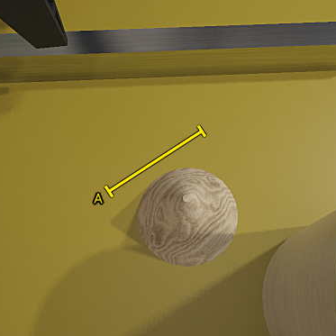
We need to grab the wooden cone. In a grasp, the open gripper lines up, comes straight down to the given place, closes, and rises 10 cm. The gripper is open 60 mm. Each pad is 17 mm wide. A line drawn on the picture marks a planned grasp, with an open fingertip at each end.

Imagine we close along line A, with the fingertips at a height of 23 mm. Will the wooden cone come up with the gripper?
No.
